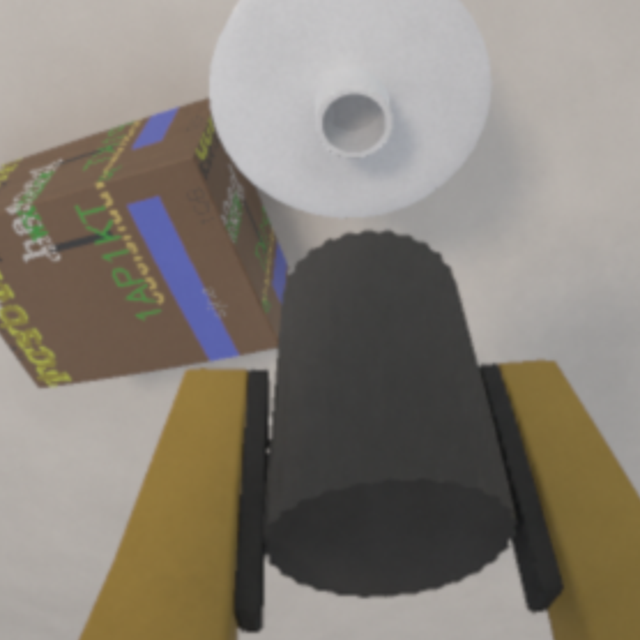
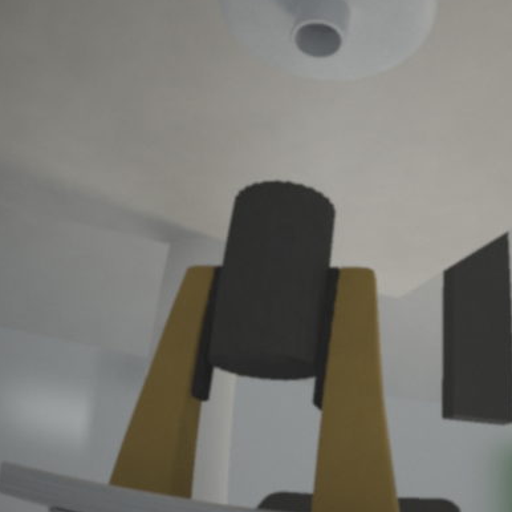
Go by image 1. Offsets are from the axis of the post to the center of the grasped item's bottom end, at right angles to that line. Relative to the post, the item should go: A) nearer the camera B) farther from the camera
A

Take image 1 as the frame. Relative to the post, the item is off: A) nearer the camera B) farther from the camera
B

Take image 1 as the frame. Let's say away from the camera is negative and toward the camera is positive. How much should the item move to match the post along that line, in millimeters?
+0.7 mm
